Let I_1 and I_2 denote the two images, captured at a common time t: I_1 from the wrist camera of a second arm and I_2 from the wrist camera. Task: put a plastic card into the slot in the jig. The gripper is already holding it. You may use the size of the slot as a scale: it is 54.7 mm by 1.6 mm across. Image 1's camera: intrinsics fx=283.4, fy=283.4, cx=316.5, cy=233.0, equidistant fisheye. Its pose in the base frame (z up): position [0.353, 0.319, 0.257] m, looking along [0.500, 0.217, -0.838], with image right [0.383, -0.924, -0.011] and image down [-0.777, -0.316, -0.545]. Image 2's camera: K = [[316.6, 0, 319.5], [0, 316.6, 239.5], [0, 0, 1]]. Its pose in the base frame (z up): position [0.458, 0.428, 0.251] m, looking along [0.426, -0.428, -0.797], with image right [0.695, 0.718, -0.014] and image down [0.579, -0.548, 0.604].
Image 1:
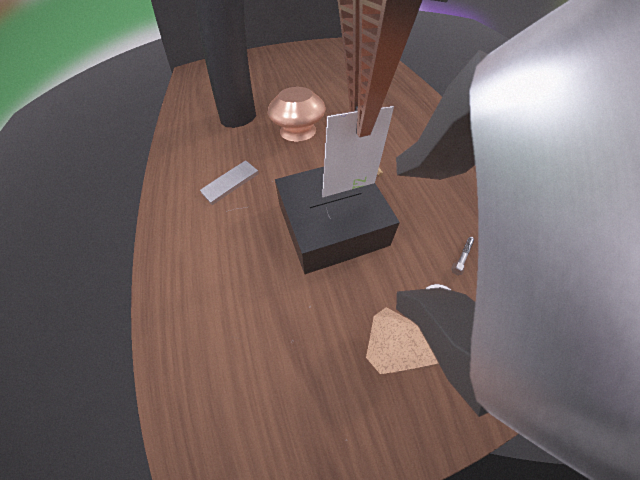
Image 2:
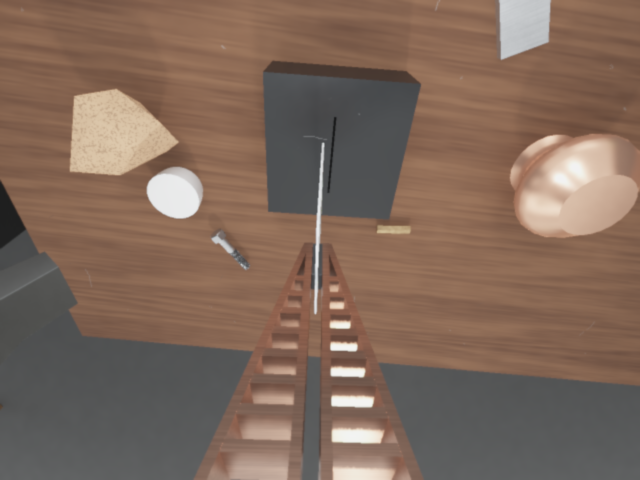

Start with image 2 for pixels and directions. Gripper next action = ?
Twist the plastic card 2° clockwise, as seen from its rear end. Move the plastic card 6.7 mm right and 9.2 mm closer to the camera. Then slide it straight in.
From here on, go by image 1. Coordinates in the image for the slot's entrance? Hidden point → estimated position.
(336, 200)
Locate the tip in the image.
(349, 189)
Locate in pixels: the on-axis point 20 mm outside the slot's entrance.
(337, 186)
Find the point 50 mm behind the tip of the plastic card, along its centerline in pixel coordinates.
(356, 148)
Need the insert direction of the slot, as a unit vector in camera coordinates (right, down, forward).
[0.01, 0.55, 0.84]
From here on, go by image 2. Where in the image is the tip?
(321, 182)
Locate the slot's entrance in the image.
(331, 157)
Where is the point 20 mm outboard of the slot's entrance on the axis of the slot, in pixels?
(331, 170)
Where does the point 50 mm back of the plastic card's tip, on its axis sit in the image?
(319, 227)
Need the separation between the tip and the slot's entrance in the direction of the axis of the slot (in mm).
18.2 mm
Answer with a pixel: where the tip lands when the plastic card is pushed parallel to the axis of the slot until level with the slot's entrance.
(322, 170)
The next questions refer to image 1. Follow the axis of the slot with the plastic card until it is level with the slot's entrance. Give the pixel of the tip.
(347, 202)
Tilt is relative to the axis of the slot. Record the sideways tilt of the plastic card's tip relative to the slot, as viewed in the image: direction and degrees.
Left, 2°
